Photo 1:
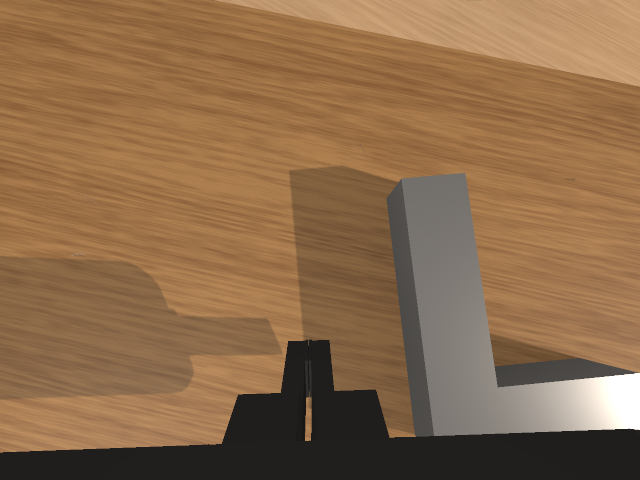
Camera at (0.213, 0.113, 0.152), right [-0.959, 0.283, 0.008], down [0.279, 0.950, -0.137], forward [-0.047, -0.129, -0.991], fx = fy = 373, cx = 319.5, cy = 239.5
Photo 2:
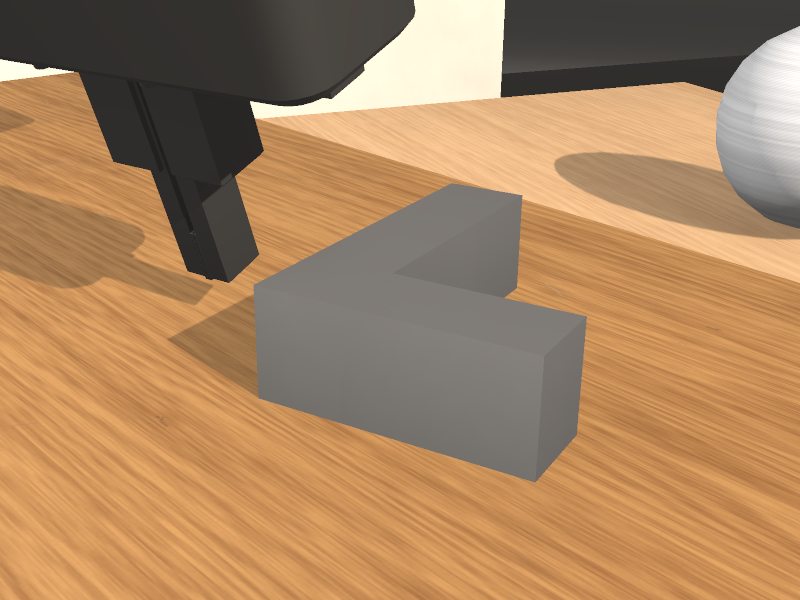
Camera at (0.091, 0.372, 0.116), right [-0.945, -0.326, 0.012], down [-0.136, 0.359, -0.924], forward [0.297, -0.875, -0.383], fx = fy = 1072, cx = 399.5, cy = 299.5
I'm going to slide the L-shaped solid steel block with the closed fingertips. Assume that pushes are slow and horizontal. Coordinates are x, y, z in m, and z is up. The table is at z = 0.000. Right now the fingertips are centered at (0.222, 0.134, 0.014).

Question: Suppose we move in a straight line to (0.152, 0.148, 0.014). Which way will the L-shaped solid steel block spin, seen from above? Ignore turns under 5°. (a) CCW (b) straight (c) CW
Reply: b
